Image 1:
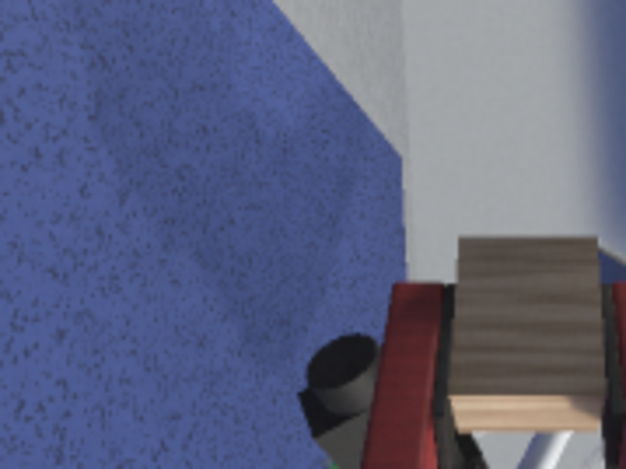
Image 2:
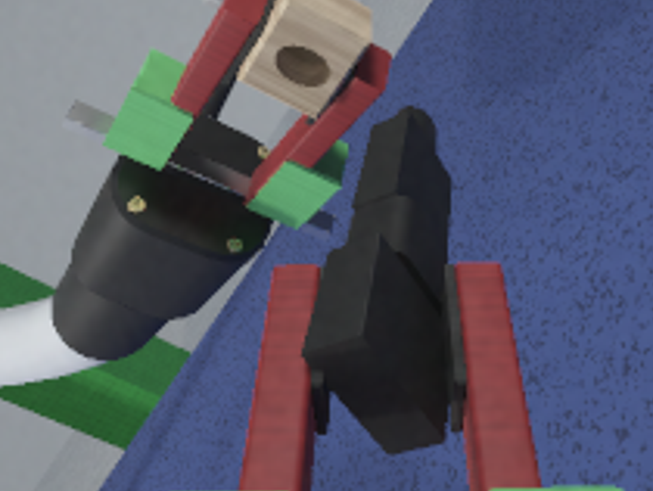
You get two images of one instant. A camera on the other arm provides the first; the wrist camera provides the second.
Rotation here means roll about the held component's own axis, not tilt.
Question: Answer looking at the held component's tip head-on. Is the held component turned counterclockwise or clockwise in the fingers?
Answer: clockwise
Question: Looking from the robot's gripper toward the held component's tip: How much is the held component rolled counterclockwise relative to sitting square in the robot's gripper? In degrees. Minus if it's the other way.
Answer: 29
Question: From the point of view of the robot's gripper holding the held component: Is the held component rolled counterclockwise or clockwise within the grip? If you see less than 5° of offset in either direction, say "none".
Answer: counterclockwise
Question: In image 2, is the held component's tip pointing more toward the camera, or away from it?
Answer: away
